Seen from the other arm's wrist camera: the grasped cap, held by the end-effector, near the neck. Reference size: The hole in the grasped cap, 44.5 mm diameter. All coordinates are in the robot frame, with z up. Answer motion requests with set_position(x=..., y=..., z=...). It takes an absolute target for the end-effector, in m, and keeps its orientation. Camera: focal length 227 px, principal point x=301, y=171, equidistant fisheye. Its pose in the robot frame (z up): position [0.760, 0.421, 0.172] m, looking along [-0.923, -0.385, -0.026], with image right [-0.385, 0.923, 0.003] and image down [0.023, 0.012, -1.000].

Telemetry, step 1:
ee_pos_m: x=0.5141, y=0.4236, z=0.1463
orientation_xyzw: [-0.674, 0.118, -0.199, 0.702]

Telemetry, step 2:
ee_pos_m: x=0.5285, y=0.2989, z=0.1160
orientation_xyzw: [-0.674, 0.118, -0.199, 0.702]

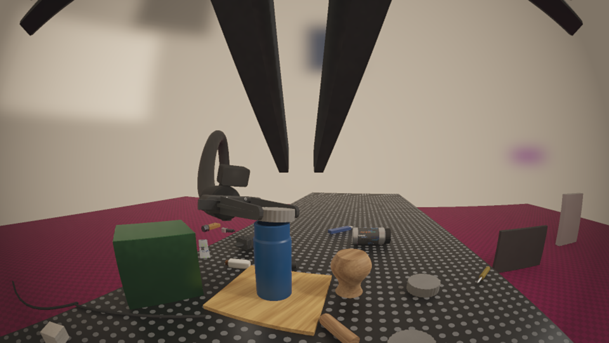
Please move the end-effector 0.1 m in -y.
set_position(x=0.5285, y=0.1989, z=0.1160)
